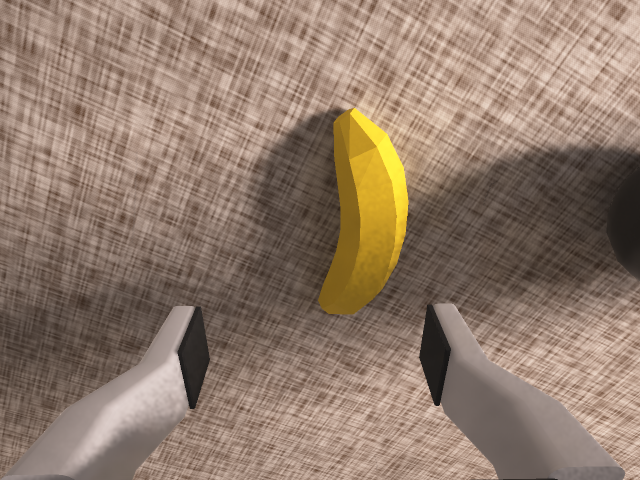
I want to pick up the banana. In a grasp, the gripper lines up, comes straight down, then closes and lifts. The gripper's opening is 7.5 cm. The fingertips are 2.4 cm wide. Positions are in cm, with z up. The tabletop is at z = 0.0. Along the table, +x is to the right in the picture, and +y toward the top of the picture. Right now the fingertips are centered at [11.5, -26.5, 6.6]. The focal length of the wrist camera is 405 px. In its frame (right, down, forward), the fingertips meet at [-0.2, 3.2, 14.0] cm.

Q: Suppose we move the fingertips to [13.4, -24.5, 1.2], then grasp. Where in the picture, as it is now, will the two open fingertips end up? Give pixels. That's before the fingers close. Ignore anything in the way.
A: [271, 216] and [441, 215]

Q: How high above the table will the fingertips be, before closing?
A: 1.2 cm

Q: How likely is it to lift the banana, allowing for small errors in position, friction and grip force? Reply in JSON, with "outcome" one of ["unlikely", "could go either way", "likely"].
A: {"outcome": "could go either way"}
